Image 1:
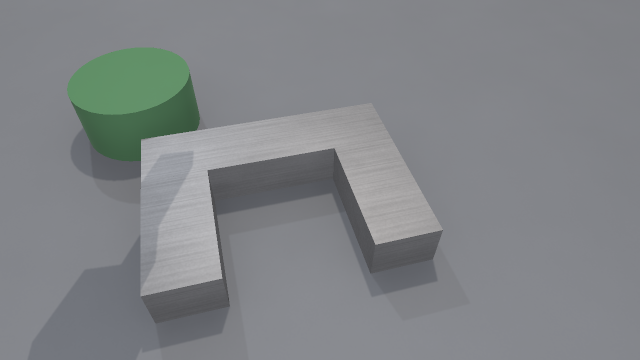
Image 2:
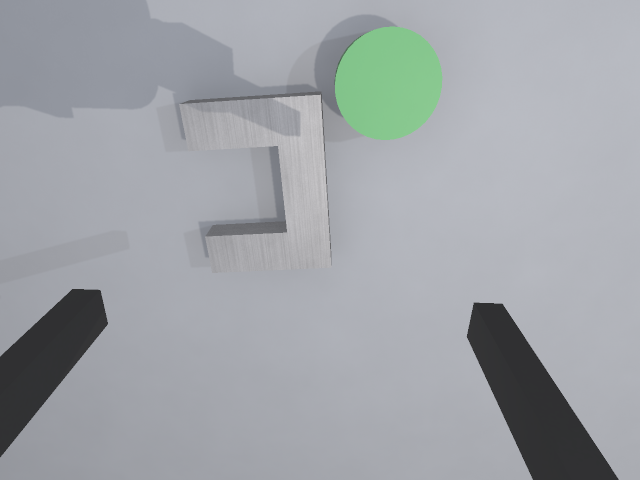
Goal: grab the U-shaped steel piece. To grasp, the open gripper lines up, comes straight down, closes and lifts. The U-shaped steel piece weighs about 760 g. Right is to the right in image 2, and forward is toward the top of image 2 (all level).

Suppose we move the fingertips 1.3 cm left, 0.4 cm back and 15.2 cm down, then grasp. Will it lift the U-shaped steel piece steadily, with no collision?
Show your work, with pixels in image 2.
Open fingertips: (209, 168) and (370, 173)
Their height above the table: 0.5 cm
Way in: clear.
The fingers overlap it by 1.3 cm from their tips.
Width at the pads: 2.6 cm
Once gripped, the pads press on it about 5° from head-on.
Weight: about 760 g
Center of mass: (274, 186), 2.1 cm horizontally from the middle of where it's gripped
The pads can hold that.
Answer: Yes.

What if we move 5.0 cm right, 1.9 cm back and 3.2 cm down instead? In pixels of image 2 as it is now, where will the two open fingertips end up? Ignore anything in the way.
(301, 301) and (578, 311)

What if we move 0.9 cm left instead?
(75, 303) and (435, 316)

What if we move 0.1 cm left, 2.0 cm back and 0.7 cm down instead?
(130, 347) and (448, 358)

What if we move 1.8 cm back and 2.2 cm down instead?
(150, 312) and (440, 322)
